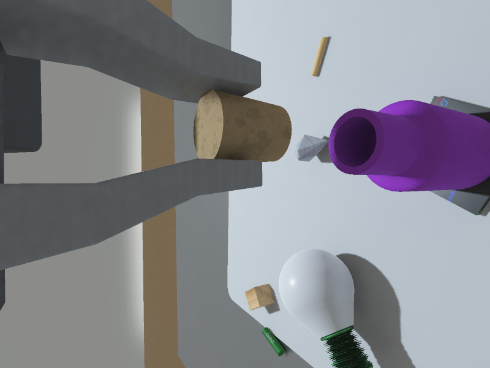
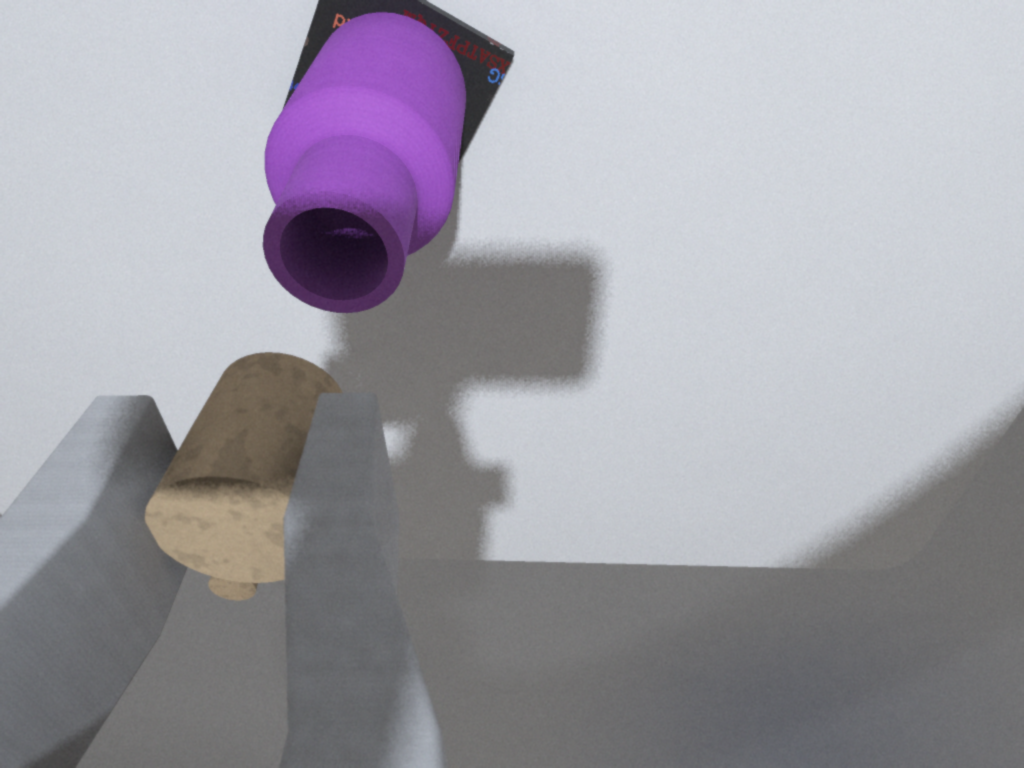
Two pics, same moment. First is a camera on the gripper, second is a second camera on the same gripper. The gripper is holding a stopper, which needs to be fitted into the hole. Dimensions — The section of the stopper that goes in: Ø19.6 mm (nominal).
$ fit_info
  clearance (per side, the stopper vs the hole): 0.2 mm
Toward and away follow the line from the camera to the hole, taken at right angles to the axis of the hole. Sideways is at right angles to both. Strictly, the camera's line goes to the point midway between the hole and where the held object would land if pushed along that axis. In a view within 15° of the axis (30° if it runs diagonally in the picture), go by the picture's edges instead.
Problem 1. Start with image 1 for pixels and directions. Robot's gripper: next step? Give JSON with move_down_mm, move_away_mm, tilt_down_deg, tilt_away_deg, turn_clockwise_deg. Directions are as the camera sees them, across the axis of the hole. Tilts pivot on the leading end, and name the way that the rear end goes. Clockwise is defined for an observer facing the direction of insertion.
{"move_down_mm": -0.1, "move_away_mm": 0.0, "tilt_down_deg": 0, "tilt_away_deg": 0, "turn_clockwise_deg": 0}
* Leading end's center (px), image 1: [273, 133]
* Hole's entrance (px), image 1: [353, 142]
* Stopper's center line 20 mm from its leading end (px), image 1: [218, 128]
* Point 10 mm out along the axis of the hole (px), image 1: [336, 140]
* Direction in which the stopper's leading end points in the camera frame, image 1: [0.86, -0.01, 0.51]
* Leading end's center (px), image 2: [283, 400]
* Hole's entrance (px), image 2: [334, 256]
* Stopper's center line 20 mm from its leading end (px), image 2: [244, 509]
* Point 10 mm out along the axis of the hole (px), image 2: [323, 285]
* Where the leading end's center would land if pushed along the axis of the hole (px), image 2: [333, 255]
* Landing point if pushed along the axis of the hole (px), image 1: [353, 142]
